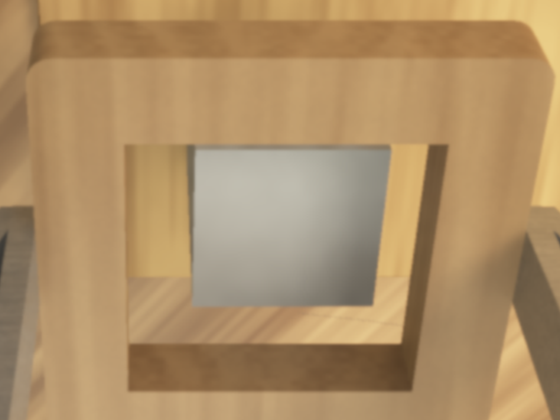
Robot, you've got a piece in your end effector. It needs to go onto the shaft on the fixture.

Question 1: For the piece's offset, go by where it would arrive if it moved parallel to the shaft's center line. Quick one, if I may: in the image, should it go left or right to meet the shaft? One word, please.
right
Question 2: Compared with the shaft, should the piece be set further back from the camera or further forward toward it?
Further back
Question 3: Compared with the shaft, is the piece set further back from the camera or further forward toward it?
Further forward
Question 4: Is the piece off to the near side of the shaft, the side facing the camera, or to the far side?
near
